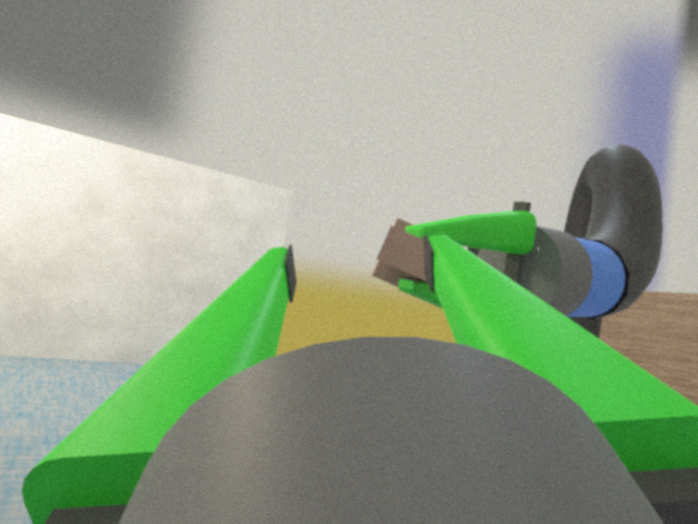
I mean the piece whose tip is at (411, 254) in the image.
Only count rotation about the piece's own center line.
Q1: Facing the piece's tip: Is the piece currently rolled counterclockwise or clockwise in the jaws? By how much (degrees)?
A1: 16.2° clockwise
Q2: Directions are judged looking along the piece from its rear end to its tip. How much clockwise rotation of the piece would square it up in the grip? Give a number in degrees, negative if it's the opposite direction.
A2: 16.2
